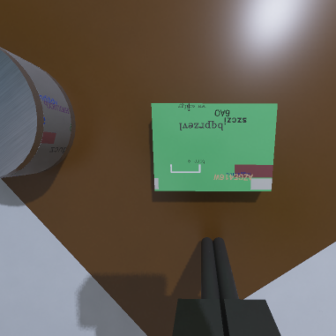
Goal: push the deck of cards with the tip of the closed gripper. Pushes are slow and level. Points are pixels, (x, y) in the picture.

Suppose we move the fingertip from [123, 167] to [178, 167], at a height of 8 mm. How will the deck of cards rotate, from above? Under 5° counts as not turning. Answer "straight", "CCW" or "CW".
CCW
